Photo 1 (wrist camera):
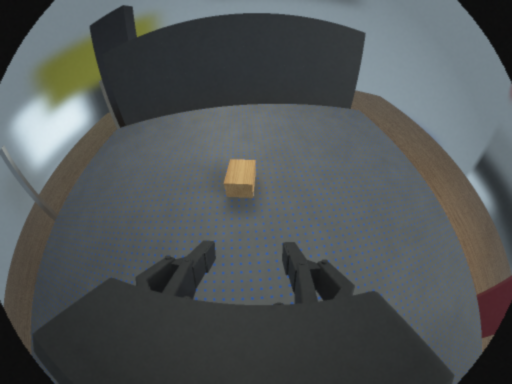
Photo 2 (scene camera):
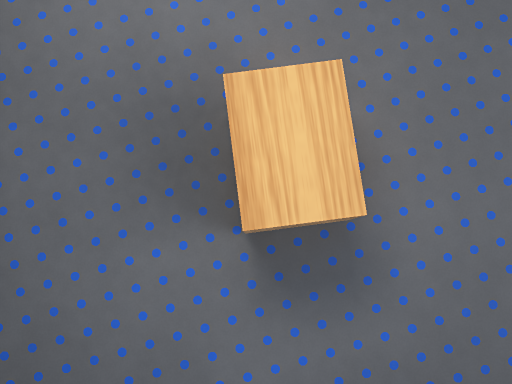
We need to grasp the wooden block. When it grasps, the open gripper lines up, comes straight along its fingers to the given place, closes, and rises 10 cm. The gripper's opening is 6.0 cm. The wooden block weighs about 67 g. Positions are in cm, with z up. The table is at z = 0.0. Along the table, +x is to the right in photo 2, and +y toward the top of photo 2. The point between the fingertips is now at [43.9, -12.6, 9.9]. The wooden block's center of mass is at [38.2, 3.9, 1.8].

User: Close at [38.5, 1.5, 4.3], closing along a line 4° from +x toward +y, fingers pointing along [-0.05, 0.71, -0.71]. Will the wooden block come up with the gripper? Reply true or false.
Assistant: false
